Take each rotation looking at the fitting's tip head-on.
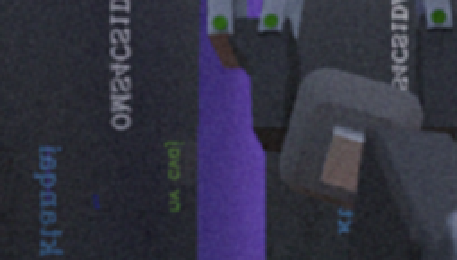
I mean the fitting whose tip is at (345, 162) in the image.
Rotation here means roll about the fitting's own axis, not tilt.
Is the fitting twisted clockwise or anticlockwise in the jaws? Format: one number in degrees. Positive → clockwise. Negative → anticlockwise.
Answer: 17
